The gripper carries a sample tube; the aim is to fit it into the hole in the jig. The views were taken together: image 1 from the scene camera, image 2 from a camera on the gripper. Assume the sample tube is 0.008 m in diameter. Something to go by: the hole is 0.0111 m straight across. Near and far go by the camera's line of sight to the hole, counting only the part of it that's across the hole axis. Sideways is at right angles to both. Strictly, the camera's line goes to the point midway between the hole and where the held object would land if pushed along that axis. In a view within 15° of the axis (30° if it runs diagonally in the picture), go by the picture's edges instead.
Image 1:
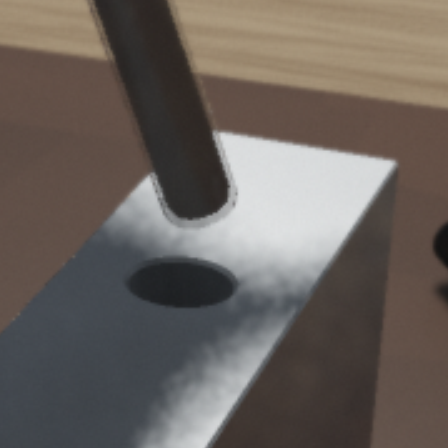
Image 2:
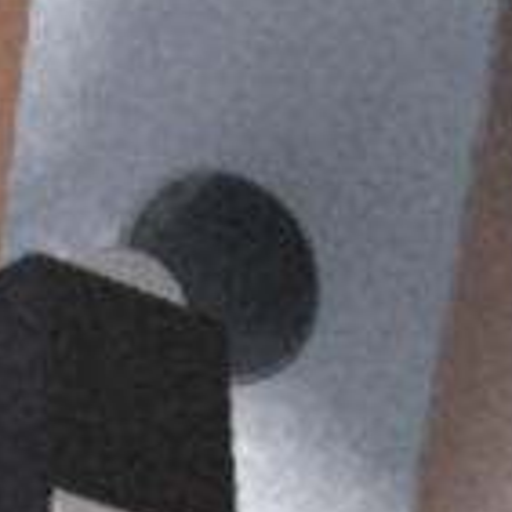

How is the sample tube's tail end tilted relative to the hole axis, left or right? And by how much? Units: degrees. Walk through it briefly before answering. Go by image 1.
Tip at (202, 208)
20 mm back along its center line: (146, 45)
If it were straight, that would be at (212, 25)
The difference has a component of 65.1 px left
At about 10.15 px/mm, that's 65.1 / 10.15 = 6.4 mm
Its tail end leans asin(6.4 / 20) = 19° that way, so its tip points right
So: Left, 19°
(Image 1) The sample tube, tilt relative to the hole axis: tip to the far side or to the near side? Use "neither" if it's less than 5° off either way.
Far side
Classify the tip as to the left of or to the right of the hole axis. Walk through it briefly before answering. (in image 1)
Tip at (202, 208), hole at (181, 281)
Gap along the axis ≈ 8.5 mm
Pushed straight in, it lands at (198, 281)
Its miss has a component of 17.5 px right
Scale that way ≈ 9.55 px/mm
Offset = 17.5 / 9.55 = 1.8 mm
So: Right
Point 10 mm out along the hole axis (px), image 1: (185, 194)
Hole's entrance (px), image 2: (216, 276)
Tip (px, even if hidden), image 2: (114, 322)
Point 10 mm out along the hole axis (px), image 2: (132, 326)
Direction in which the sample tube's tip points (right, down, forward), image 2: [0.22, 0.02, 0.97]
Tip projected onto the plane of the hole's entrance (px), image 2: (185, 280)
